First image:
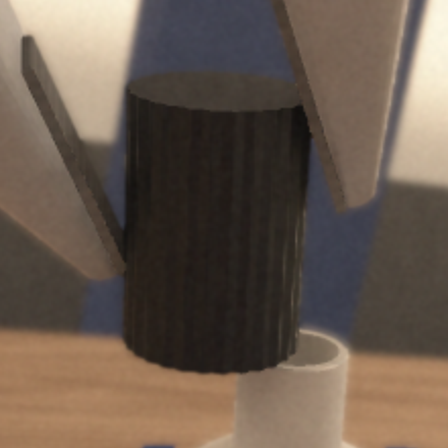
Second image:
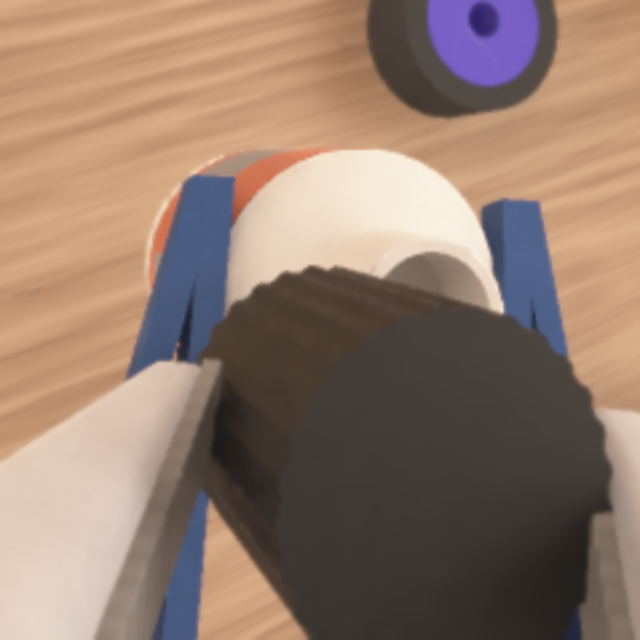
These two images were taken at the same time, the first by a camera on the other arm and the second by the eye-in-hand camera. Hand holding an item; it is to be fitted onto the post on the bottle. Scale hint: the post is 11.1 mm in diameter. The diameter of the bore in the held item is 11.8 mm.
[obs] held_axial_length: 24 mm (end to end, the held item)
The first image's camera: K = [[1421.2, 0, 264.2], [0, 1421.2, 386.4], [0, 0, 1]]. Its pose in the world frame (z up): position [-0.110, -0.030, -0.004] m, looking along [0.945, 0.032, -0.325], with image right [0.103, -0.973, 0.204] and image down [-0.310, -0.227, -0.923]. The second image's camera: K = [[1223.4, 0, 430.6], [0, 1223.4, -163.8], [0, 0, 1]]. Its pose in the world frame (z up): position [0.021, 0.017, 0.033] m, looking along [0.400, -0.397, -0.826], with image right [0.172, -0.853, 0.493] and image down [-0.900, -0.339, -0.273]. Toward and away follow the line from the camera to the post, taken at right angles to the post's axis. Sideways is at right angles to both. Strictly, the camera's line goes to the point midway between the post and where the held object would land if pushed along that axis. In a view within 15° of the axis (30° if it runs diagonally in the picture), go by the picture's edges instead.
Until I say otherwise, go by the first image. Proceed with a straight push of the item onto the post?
Not yet. Shift the item 8.1 mm to the right and 5.3 mm further from the camera. Then guide it straight on.
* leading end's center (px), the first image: (210, 340)
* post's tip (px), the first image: (293, 348)
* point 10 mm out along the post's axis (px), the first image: (299, 252)
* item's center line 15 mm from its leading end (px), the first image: (216, 186)
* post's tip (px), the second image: (430, 321)
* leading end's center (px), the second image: (316, 403)
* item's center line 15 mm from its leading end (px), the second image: (391, 455)
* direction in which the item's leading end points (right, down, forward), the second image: [-0.35, 0.24, 0.91]
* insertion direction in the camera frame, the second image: [-0.35, 0.24, 0.91]
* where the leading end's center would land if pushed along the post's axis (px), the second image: (306, 396)
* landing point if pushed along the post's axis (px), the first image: (209, 364)
